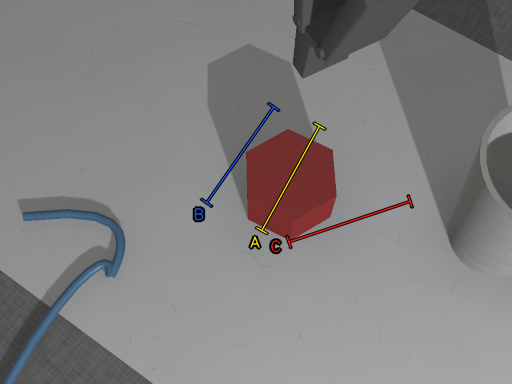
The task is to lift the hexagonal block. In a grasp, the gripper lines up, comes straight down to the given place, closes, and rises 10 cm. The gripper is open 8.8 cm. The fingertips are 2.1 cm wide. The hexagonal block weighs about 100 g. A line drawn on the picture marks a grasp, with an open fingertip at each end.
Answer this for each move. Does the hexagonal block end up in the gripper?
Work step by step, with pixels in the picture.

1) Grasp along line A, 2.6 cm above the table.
Open fingertips: (261, 230) and (319, 126)
Way in: clear.
The fingers overlap it by 1.3 cm from their tips.
Width at the pads: 5.7 cm
Once gripped, the pads press on it head-on.
Weight: about 100 g
Center of mass: (289, 185), 0.1 cm horizontally from the middle of where it's gripped
The pads can hold that.
Answer: Yes
